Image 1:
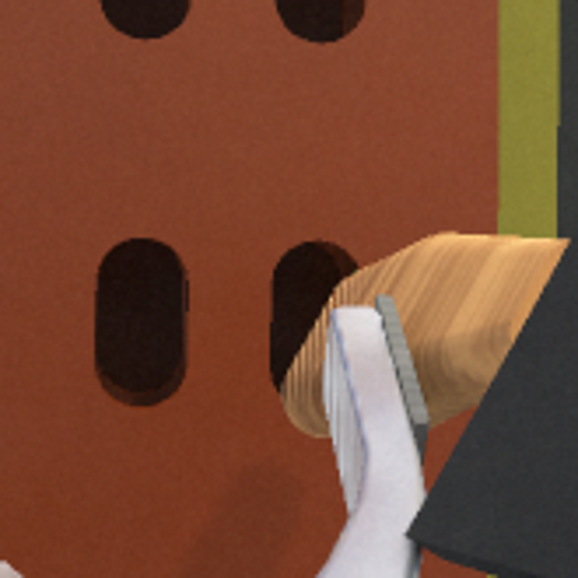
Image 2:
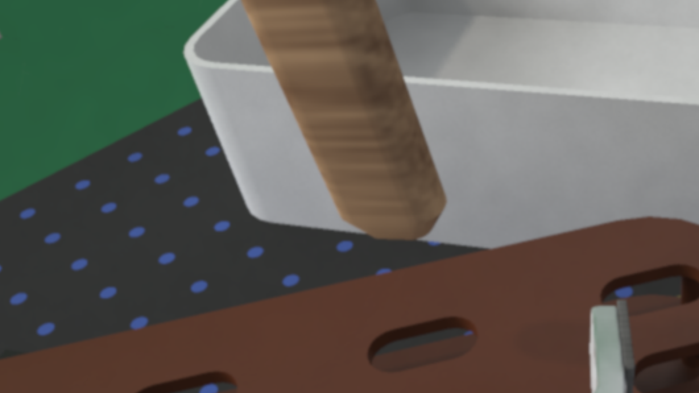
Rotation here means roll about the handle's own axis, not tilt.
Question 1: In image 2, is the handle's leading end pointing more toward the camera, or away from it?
away

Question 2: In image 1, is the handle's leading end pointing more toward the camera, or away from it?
away

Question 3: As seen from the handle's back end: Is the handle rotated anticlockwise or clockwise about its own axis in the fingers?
clockwise
